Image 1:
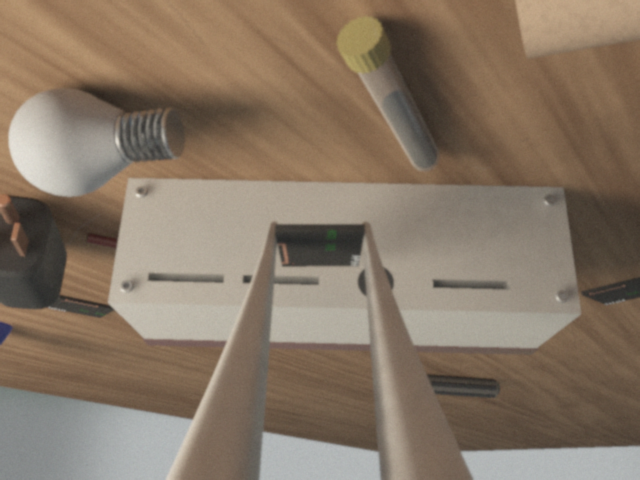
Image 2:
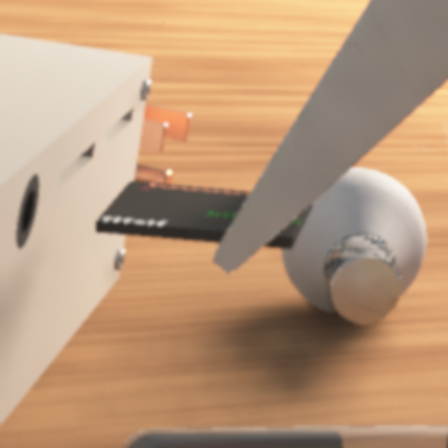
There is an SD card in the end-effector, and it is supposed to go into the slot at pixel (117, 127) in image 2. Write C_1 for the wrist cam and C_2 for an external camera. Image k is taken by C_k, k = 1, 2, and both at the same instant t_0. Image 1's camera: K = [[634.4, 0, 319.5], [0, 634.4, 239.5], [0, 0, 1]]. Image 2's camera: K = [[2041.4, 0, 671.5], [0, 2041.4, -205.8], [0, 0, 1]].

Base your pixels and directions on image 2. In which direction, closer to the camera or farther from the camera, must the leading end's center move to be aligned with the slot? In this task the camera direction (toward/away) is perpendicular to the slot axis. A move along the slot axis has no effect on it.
farther
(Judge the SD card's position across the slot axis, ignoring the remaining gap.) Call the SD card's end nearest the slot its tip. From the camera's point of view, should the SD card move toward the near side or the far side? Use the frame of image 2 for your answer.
Toward the far side.
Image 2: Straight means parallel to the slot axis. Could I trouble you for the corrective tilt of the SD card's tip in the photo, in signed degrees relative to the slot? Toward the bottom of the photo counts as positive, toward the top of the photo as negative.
-4°
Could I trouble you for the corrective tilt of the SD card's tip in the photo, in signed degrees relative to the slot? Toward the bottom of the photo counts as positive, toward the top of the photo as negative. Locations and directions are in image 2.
-4°
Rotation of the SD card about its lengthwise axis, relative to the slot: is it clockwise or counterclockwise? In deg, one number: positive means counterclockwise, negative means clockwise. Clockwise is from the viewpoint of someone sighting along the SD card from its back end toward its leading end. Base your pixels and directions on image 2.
1
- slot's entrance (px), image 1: (186, 277)
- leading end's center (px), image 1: (320, 263)
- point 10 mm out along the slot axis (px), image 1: (179, 266)
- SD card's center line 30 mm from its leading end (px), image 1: (319, 230)
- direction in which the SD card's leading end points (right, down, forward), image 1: [0.01, 0.34, 0.94]
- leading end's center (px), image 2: (112, 205)
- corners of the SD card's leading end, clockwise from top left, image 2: (129, 180), (128, 192), (94, 232), (95, 220)
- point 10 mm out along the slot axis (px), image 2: (170, 135)
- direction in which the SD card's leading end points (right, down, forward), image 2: [-0.99, -0.10, -0.05]
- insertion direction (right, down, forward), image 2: [-0.99, -0.16, -0.05]
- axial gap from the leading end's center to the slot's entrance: 9.5 mm
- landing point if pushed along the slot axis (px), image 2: (55, 197)
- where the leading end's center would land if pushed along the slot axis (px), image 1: (320, 274)
